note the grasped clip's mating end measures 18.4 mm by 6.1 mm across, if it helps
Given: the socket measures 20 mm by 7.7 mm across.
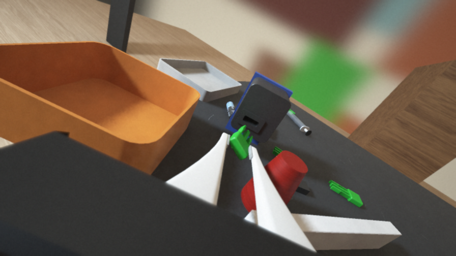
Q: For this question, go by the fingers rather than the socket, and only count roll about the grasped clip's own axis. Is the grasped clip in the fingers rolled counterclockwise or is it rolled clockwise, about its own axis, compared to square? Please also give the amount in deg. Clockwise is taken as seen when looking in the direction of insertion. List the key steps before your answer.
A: Across its tip, its midline runs from [243, 126] to [250, 138]
Square in the fingers, that would run from [240, 128] to [253, 135]
So it's rolled about 30° clockwise
So: 30° clockwise
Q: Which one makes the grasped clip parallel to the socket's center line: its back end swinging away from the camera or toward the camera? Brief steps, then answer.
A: If it were straight, the grasped clip would be seen about 26° from end-on
It's seen about 21° from end-on
Its back end leans 26 - 21 = 5° toward the camera, so its tip points away from the camera
So: away
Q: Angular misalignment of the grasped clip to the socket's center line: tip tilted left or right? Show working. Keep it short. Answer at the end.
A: Tip at [247, 132]
30 mm back along its center line: [241, 141]
If it were straight, that would be at [243, 145]
The difference has a component of 2.6 px left
At about 1.01 px/mm, that's 2.6 / 1.01 = 2.6 mm
Its back end leans asin(2.6 / 30) = 5° that way, so its tip points right
So: right
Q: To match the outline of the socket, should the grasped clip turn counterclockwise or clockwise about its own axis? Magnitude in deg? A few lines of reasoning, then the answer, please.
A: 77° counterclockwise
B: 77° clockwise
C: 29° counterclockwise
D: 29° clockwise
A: Across its tip, its midline runs from [243, 126] to [250, 138]
Matched to the socket, that would run from [240, 128] to [253, 136]
So it's rolled about 29° clockwise
So: C
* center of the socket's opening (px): [250, 121]
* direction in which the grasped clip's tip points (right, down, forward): [0.28, -0.29, 0.92]
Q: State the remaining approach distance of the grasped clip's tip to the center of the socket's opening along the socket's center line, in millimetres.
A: Can't tell exactly at this size: roughly 21 to 45 mm. A closer look would help.
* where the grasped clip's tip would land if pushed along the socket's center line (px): [249, 124]
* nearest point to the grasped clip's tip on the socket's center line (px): [248, 129]
